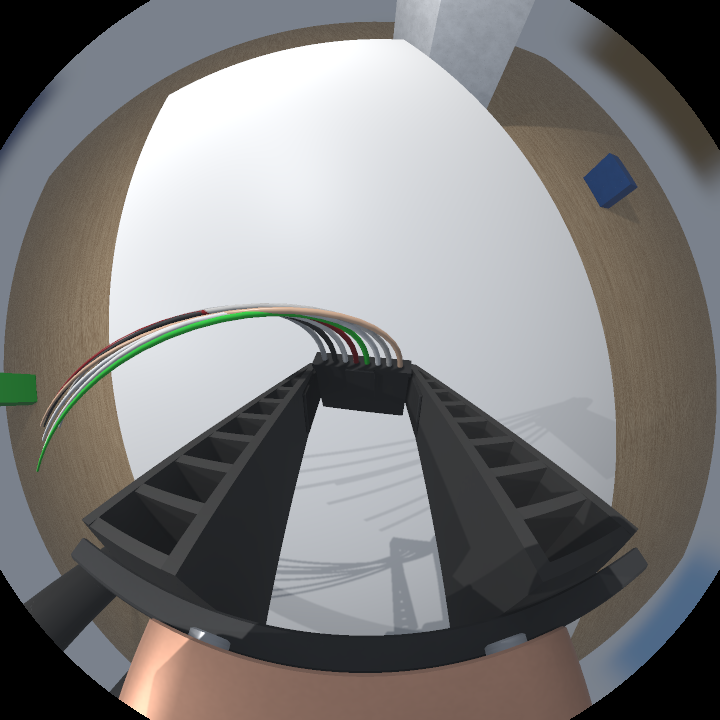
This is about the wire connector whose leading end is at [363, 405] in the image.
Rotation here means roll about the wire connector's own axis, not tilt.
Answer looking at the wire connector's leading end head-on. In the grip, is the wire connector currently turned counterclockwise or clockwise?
counterclockwise
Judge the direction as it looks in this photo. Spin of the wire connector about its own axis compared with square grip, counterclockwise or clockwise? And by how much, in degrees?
clockwise, 9°
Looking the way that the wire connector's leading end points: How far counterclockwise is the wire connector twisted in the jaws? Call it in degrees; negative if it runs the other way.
-9
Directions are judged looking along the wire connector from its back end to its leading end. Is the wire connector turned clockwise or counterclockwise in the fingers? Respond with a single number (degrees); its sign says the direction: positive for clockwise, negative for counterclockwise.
9
